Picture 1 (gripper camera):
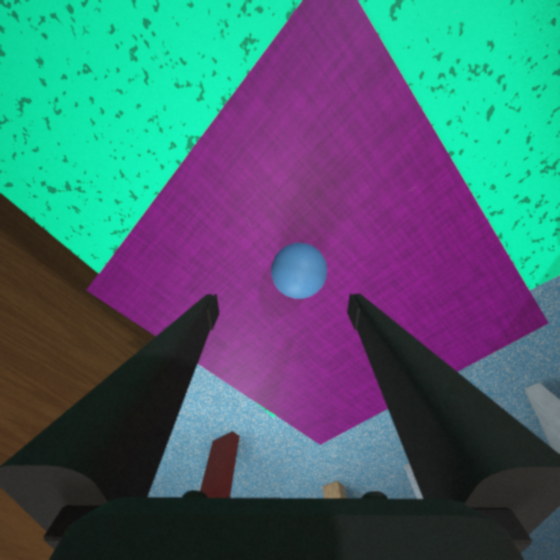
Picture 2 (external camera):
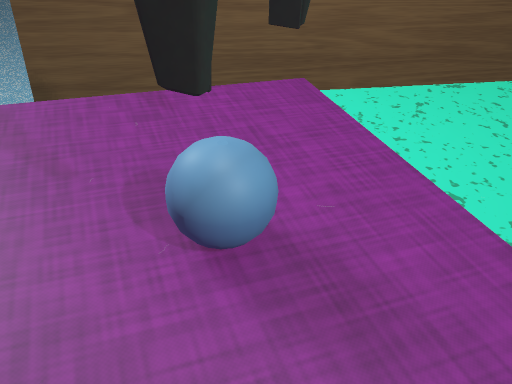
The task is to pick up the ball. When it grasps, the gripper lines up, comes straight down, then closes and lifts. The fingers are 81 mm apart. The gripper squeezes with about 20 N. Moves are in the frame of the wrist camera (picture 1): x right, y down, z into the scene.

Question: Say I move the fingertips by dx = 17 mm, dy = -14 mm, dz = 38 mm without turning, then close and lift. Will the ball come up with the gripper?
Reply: No

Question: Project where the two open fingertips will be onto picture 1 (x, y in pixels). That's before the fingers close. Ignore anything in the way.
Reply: [252, 281] and [355, 280]

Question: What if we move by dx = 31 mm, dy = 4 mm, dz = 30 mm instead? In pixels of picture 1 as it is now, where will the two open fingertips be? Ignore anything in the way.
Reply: [269, 305] and [377, 304]

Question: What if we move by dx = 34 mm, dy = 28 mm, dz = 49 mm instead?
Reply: [274, 330] and [371, 330]

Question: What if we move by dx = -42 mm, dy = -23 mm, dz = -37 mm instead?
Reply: [108, 263] and [280, 262]

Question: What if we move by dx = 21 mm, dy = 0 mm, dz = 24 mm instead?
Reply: [256, 300] and [367, 299]

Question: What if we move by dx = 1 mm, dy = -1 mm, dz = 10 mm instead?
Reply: [223, 300] and [344, 300]

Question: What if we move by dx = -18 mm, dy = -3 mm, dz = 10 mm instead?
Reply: [195, 297] and [317, 296]

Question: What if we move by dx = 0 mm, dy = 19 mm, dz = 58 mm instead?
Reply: [235, 318] and [328, 318]
